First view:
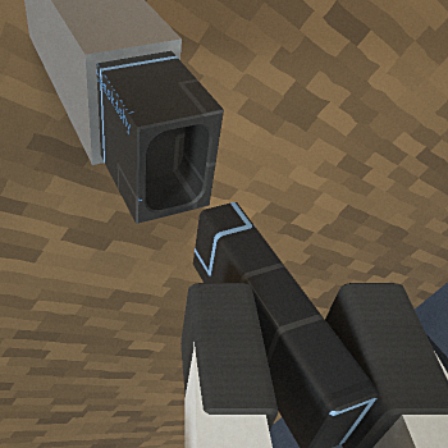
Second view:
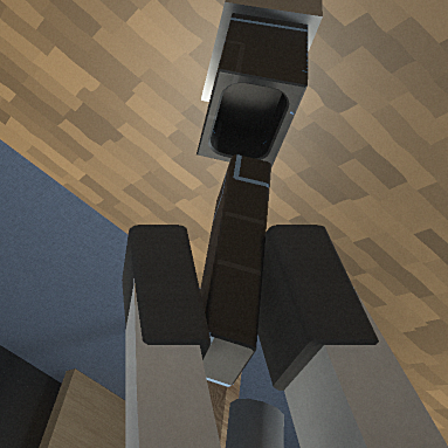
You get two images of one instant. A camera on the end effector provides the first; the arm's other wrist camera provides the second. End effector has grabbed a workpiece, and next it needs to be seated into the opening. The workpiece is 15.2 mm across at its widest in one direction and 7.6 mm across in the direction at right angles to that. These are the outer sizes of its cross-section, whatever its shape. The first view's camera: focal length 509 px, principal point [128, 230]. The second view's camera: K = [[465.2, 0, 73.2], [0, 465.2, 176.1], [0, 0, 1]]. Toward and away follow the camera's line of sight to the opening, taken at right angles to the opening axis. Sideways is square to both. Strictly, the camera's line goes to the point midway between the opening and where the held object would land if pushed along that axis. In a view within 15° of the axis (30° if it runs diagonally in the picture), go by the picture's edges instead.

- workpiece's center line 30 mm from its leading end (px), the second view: [225, 310]

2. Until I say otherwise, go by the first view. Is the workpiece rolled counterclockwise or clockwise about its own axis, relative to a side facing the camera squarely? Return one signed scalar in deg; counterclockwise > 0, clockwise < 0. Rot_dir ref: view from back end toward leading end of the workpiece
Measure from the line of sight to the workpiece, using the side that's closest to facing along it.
-28.5
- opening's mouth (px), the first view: [177, 171]
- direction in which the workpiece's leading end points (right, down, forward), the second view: [0.33, -0.68, 0.65]
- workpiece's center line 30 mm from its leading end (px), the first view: [303, 371]
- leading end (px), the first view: [213, 234]
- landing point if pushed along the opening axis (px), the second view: [250, 125]
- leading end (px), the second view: [242, 183]

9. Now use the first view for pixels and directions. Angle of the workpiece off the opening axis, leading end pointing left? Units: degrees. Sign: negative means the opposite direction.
0.0
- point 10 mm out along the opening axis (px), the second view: [241, 152]
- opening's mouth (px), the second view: [245, 124]
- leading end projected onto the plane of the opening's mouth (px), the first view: [173, 172]
